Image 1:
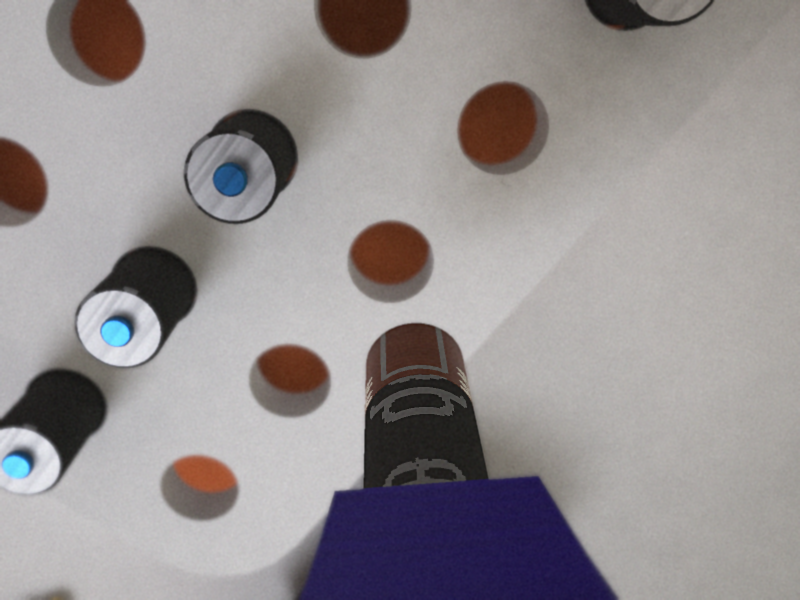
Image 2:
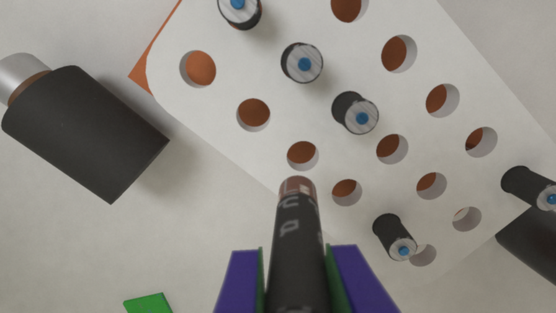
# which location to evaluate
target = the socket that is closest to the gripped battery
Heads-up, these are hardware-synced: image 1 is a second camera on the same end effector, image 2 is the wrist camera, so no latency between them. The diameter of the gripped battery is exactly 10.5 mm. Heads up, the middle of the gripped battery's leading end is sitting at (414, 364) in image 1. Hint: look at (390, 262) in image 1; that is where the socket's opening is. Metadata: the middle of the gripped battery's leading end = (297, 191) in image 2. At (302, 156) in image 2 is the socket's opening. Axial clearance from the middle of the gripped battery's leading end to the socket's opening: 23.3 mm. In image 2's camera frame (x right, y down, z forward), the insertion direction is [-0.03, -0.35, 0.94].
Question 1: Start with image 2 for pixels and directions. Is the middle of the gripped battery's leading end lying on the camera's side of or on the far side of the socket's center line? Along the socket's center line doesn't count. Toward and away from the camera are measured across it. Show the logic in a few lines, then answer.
Image 2: tip at (297, 191), socket at (302, 156)
Image 1: tip at (414, 364), socket at (390, 262)
Let g be the gap along the axis, d the offset away from image 2's camera, and s the offset to the right in image 2
s ≈ -4.5 mm
In image 2 it looks 9.0 mm out along the axis: 0.37 g + 0.93 d + 0.06 s = 9.0
In image 1 it looks 11.0 mm out along the axis: 0.3 g - 0.22 d - 0.93 s = 11.0
Solving: g = 23.2 mm, d = 0.7 mm
=> Far side

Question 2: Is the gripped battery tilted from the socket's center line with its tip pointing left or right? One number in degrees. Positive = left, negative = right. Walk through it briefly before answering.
Tip at (297, 191)
30 mm back along its center line: (297, 266)
If it were straight, that would be at (313, 267)
The difference has a component of 15.0 px left
At about 5.42 px/mm, that's 15.0 / 5.42 = 2.8 mm
Its tail end leans asin(2.8 / 30) = 5° that way, so its tip points right
=> -5

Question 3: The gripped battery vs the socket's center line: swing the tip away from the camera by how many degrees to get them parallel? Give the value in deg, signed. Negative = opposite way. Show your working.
If it were straight, the gripped battery would be seen about 28° from end-on
It's seen about 27° from end-on
Its tail end leans 28 - 27 = 1° towards the camera, so its tip points away from the camera
=> -1
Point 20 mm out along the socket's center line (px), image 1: (394, 317)
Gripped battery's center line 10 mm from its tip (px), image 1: (419, 418)
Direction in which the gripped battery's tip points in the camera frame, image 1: [-0.03, -0.44, 0.90]
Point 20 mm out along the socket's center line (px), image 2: (310, 180)
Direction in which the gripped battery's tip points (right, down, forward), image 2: [0.06, -0.34, 0.94]
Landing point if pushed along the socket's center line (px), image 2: (291, 161)
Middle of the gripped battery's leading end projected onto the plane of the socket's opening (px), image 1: (405, 290)
